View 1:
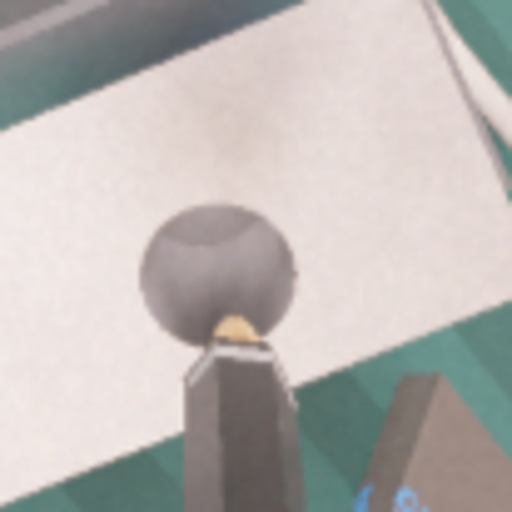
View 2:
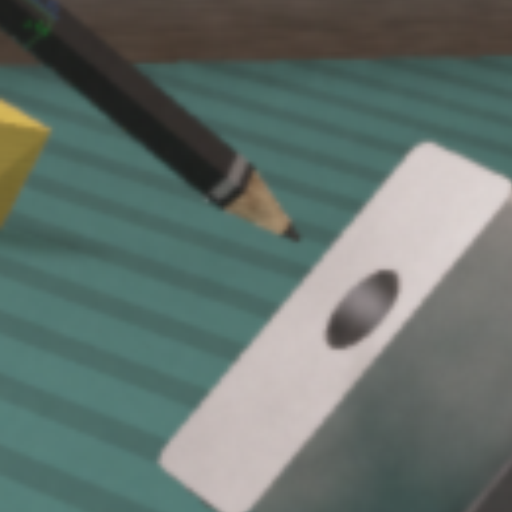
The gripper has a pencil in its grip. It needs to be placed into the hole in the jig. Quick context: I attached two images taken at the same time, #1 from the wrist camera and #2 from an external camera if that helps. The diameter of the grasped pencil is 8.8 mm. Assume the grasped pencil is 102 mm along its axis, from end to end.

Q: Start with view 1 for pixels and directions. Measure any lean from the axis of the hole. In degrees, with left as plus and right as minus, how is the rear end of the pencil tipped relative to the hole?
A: +3°
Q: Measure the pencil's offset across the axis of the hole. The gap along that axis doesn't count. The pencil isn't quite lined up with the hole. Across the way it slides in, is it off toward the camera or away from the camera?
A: toward
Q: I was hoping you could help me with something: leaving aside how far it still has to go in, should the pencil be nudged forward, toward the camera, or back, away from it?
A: back
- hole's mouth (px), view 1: (217, 277)
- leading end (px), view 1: (233, 316)
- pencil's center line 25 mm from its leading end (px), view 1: (242, 454)
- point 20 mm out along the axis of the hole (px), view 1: (233, 372)
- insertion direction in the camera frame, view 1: [0.08, -0.21, 0.97]
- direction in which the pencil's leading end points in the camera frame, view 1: [0.12, -0.22, 0.97]
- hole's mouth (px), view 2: (362, 309)
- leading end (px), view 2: (298, 239)
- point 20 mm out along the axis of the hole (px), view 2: (269, 223)
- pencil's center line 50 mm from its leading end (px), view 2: (46, 29)
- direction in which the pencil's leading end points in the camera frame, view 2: [0.73, 0.60, 0.33]
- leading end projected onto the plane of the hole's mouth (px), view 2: (363, 299)
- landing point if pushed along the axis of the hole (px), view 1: (222, 253)
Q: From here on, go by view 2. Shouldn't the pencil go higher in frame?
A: No
